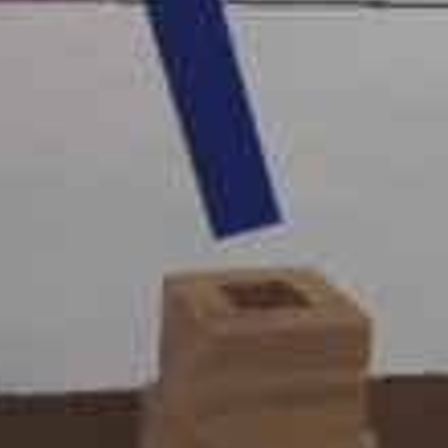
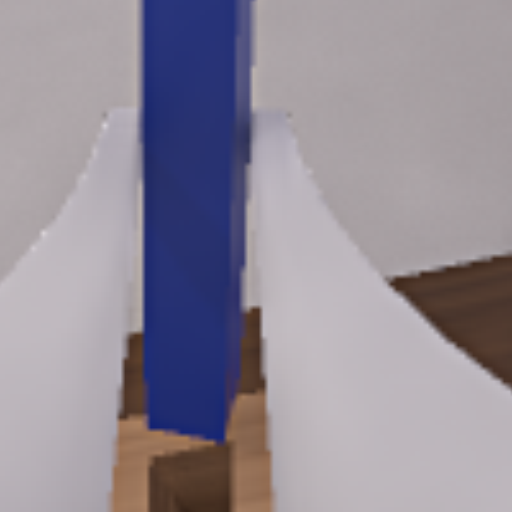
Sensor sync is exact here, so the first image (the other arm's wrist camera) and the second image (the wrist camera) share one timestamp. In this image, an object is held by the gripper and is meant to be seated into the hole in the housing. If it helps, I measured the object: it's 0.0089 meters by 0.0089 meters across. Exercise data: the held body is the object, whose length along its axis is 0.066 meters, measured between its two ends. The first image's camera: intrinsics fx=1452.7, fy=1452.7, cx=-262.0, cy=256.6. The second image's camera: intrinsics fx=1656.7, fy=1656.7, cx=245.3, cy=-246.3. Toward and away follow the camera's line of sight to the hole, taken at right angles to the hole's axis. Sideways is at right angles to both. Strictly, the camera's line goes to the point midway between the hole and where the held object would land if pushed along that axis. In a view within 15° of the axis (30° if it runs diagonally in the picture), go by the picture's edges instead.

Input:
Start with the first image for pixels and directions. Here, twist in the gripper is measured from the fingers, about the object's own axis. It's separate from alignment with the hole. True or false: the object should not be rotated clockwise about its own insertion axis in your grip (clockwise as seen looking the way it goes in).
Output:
True
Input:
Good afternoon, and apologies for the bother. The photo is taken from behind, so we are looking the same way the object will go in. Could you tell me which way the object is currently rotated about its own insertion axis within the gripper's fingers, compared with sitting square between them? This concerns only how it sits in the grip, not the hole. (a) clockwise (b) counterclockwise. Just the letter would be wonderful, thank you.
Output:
a
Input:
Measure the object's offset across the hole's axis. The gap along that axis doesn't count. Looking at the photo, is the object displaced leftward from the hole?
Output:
Yes
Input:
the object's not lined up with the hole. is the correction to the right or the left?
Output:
to the right
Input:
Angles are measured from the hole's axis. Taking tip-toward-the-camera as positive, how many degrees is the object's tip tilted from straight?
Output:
-8 degrees
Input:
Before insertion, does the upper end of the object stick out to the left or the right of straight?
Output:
left
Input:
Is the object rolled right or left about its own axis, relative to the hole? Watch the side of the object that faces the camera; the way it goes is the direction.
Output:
left
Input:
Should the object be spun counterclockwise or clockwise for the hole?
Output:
Counterclockwise
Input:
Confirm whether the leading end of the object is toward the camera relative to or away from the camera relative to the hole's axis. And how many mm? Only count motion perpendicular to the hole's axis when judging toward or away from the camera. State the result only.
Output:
toward, 4 mm
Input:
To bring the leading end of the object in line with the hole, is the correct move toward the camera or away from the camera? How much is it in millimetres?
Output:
away, 4 mm
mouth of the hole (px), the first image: [263, 295]
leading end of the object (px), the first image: [243, 219]
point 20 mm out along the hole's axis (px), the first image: [273, 157]
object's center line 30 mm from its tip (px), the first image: [184, 13]
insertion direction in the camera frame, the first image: [0.05, 0.94, 0.33]
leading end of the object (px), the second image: [193, 401]
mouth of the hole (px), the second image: [190, 489]
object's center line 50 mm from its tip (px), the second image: [198, 73]
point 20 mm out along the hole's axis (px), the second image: [133, 387]
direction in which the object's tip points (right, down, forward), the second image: [-0.03, 0.84, 0.54]
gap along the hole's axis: 12 mm
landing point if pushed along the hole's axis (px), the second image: [226, 462]
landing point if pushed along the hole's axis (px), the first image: [238, 303]
